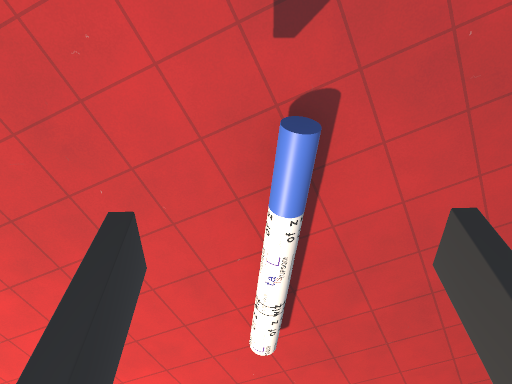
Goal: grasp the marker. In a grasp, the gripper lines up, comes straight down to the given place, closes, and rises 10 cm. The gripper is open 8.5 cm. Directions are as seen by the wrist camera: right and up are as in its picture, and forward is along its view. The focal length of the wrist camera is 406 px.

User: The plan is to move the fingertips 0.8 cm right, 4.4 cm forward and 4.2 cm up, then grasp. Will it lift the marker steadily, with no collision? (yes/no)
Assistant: yes

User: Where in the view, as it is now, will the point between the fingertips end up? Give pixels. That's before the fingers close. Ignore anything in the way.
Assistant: (301, 118)
